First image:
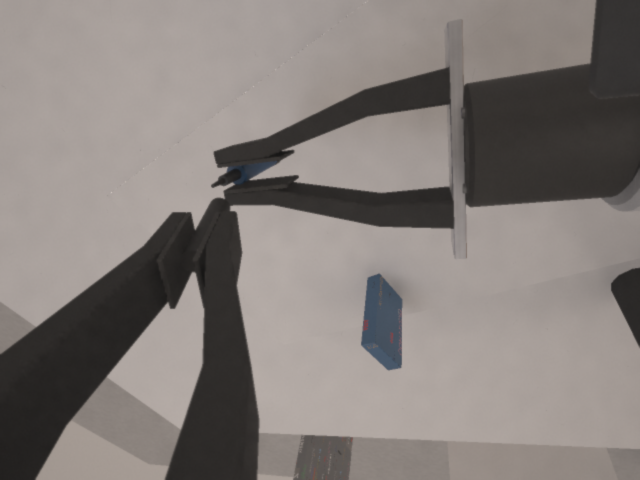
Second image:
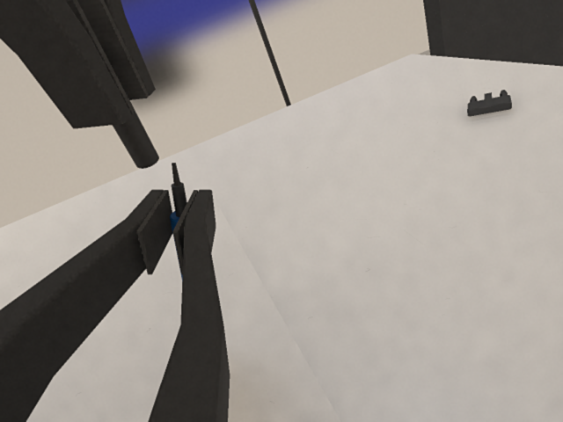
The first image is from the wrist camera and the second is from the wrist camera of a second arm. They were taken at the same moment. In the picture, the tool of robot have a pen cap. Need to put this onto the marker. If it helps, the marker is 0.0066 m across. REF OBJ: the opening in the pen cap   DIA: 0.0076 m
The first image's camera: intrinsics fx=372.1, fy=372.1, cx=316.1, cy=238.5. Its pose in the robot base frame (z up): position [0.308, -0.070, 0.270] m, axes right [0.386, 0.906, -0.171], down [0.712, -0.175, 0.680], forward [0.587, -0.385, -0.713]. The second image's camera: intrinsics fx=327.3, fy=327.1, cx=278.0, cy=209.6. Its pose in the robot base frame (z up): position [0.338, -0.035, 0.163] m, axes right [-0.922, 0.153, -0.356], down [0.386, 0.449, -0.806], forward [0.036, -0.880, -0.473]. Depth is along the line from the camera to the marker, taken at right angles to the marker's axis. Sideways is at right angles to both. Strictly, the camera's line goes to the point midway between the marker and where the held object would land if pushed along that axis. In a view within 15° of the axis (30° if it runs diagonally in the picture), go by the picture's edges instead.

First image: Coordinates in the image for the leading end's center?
[220, 206]

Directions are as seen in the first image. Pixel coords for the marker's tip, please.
[212, 186]

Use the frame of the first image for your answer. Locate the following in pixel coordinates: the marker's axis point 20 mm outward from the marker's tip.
[191, 196]

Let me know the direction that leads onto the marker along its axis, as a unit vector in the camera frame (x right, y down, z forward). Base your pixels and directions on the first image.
[0.24, -0.38, 0.89]

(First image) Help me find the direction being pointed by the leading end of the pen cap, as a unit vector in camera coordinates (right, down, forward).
[-0.01, -0.51, 0.86]

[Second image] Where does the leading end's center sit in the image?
[148, 161]

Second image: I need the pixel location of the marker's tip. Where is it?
[173, 163]

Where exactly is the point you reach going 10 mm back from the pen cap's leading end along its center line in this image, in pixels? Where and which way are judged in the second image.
[137, 143]

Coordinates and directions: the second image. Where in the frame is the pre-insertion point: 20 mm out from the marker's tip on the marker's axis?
[166, 119]

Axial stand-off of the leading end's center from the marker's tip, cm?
0.2 cm

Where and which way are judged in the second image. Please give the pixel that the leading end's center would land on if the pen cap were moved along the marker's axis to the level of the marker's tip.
[148, 165]

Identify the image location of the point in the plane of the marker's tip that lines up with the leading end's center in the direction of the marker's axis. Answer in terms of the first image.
[221, 205]

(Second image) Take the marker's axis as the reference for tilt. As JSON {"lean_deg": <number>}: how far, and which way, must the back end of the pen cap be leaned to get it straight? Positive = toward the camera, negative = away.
{"lean_deg": -9}

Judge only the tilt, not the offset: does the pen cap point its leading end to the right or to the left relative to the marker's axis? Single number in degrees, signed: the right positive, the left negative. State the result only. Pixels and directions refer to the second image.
14

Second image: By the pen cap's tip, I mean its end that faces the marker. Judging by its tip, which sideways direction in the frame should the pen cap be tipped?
Left
